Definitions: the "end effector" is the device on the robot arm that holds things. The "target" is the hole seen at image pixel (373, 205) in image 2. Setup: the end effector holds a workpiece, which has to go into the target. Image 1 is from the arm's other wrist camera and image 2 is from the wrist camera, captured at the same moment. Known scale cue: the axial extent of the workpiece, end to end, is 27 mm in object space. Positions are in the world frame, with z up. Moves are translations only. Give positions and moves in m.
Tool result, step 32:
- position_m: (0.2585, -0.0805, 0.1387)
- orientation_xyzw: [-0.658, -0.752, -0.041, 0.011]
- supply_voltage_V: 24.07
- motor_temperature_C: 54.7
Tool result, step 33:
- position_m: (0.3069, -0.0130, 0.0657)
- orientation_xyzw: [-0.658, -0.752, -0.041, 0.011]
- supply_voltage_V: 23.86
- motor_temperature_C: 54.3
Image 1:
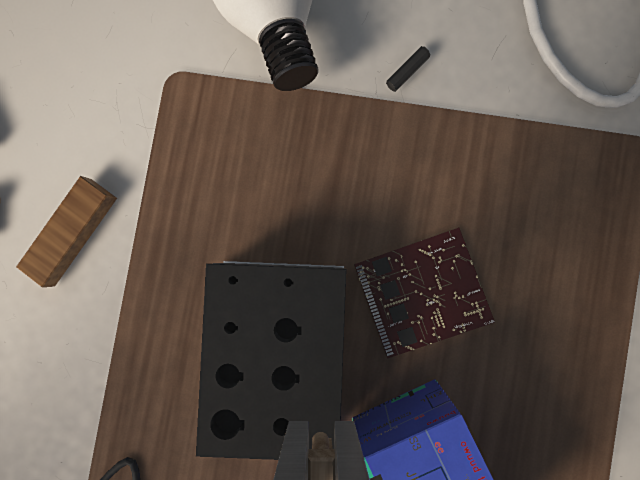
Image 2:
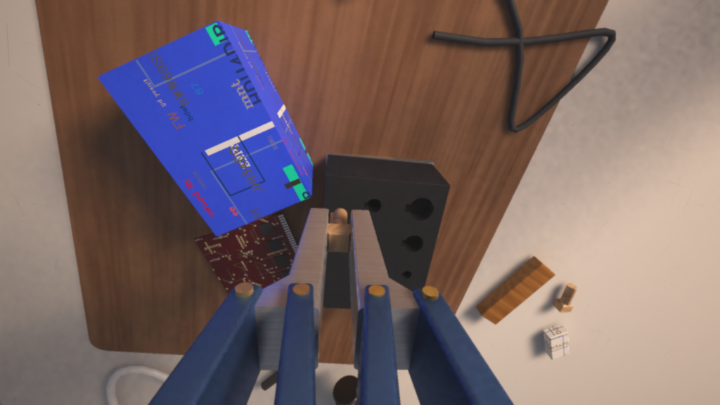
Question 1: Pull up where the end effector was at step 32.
(0.2585, -0.0805, 0.1387)
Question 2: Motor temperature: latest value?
54.3 C
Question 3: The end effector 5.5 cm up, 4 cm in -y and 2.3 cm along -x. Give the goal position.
(0.2839, -0.0530, 0.1207)
